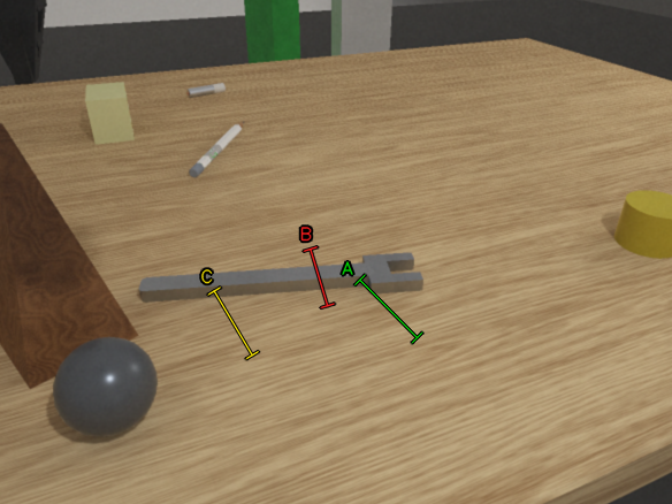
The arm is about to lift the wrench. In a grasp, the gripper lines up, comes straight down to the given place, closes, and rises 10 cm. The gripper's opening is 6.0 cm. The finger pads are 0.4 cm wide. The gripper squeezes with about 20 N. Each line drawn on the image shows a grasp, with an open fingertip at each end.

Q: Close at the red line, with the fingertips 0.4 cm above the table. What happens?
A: It's held firmly, and lifts cleanly.
